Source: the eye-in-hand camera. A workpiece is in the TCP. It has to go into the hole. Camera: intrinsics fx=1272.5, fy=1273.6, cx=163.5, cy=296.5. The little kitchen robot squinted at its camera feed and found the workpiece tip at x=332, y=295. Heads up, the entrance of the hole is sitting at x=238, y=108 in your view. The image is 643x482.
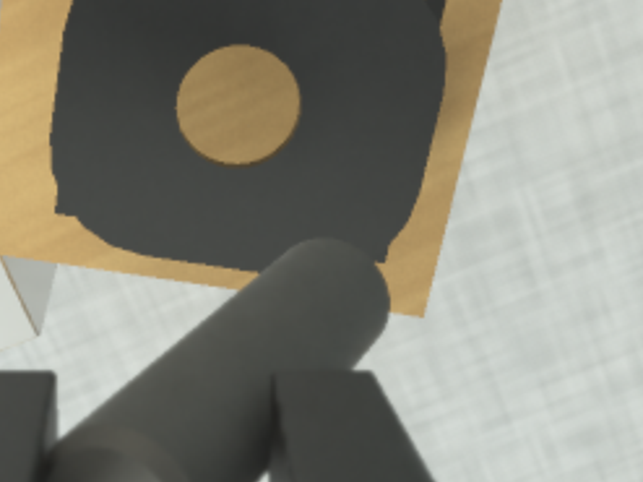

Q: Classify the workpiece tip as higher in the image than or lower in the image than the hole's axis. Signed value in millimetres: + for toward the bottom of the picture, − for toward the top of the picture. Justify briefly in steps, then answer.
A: Tip at x=332, y=295, hole at x=238, y=108
Gap along the axis ≈ 47.4 mm
Pushed straight in, it lands at x=292, y=179
Its miss has a component of 71.6 px toward the bottom of the picture
Scale that way ≈ 6.79 px/mm
Offset = 71.6 / 6.79 = 10.5 mm
So: +10.5

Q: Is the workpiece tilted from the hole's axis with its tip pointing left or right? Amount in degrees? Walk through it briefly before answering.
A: Tip at x=332, y=295
30 mm back along its center line: x=228, y=397
If it were straight, that would be at x=374, y=414
The difference has a component of 142.2 px left
At about 11.13 px/mm, that's 142.2 / 11.13 = 12.8 mm
Its tail end leans asin(12.8 / 30) = 25° that way, so its tip points right
So: 25° right

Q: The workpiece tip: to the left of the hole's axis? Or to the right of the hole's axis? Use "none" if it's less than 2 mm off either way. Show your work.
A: Tip at x=332, y=295, hole at x=238, y=108
Gap along the axis ≈ 47.4 mm
Pushed straight in, it lands at x=292, y=179
Its miss has a component of 55.7 px right
Scale that way ≈ 6.94 px/mm
Offset = 55.7 / 6.94 = 8.0 mm
So: Right

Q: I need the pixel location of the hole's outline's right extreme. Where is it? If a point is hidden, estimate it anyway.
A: x=300, y=108

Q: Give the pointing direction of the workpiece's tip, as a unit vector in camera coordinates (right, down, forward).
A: [0.43, -0.31, 0.85]
